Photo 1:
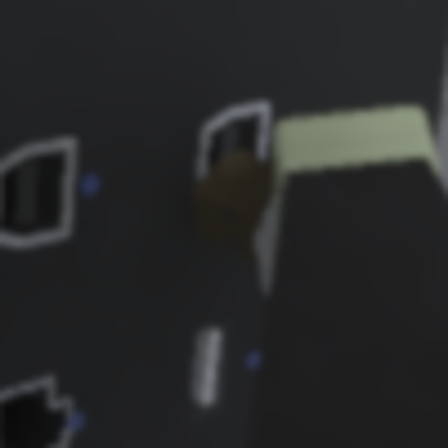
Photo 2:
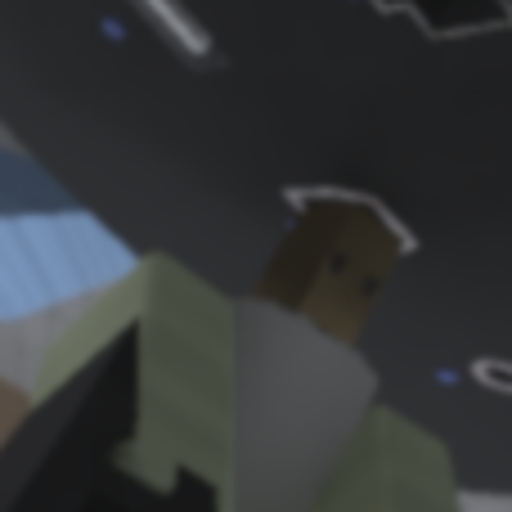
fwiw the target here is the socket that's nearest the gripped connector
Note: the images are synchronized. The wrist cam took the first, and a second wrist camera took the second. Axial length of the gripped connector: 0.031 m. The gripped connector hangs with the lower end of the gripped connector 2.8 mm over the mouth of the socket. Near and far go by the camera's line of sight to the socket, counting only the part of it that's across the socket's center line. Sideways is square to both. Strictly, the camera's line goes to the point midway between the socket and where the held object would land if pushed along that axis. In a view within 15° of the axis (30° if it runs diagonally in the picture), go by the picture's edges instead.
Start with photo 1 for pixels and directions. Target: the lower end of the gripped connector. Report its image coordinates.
(218, 195)

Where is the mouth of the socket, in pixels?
(233, 153)

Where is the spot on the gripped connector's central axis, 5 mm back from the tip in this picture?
(252, 210)

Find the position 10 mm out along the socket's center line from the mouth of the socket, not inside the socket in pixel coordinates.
(298, 182)

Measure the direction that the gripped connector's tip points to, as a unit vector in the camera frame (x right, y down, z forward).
[-0.70, -0.27, 0.67]

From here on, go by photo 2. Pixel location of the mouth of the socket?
(354, 223)

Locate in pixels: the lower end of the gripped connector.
(358, 226)

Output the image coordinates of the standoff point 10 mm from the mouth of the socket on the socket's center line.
(307, 314)

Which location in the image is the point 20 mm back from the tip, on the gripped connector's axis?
(247, 424)

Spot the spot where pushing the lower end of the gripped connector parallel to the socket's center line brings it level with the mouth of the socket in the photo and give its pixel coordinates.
(371, 201)

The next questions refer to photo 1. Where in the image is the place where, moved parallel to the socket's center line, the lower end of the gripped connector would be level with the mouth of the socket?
(201, 186)

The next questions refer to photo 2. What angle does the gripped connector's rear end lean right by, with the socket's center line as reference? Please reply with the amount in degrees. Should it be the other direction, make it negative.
-1

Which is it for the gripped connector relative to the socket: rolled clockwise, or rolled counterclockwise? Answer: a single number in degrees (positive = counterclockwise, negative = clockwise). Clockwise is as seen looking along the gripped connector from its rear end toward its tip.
17

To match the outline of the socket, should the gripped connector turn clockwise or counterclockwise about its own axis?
clockwise

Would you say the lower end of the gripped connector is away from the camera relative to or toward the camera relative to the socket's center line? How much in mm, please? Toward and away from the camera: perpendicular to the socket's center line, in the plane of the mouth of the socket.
toward, 5 mm

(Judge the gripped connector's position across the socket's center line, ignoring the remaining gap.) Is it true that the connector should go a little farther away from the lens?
Yes

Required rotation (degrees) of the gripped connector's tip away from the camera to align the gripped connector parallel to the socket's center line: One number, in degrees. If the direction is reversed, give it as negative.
2

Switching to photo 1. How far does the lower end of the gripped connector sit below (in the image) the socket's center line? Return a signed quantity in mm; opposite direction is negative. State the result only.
5
